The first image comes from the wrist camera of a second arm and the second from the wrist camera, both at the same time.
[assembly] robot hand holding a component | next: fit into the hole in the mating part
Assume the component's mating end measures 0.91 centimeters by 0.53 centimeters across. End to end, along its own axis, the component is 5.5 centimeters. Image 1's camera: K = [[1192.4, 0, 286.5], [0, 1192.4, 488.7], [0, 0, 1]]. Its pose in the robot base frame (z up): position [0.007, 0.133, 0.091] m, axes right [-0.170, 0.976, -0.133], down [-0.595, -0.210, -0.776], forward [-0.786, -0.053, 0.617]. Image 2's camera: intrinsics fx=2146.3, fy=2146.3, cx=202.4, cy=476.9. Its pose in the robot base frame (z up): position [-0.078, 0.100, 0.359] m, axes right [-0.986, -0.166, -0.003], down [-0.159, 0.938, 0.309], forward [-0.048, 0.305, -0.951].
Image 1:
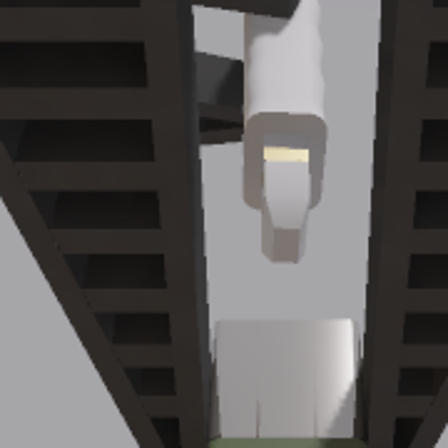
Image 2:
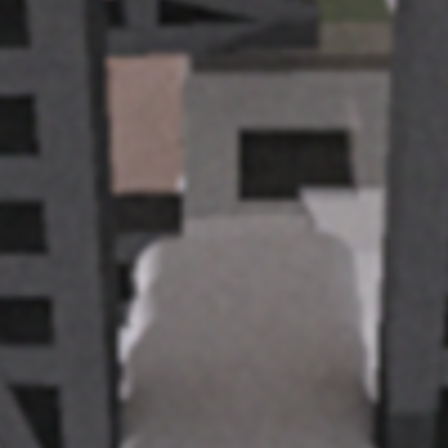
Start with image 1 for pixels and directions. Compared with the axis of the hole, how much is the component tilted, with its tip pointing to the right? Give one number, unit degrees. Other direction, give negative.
1
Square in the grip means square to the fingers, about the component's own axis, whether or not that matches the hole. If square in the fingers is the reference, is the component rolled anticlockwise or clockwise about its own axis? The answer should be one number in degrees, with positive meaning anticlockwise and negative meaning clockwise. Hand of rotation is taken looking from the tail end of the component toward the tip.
3
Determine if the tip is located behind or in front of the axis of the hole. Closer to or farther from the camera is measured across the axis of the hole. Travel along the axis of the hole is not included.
in front
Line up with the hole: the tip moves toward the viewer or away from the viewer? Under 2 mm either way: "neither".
away
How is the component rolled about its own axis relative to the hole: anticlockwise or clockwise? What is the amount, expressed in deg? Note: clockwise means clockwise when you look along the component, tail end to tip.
anticlockwise, 3°
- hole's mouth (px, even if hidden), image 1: (286, 383)
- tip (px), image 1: (285, 245)
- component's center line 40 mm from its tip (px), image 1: (281, 51)
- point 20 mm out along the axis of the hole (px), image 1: (286, 264)
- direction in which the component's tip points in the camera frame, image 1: [0.02, 0.79, -0.61]
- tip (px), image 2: (249, 235)
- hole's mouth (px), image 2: (298, 164)
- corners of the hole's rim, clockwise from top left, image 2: (238, 128), (360, 127), (358, 200), (238, 200)
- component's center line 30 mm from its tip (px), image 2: (248, 386)
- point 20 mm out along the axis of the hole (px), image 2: (311, 245)
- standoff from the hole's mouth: 18 mm
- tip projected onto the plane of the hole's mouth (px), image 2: (243, 163)
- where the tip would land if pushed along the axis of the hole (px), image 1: (285, 353)
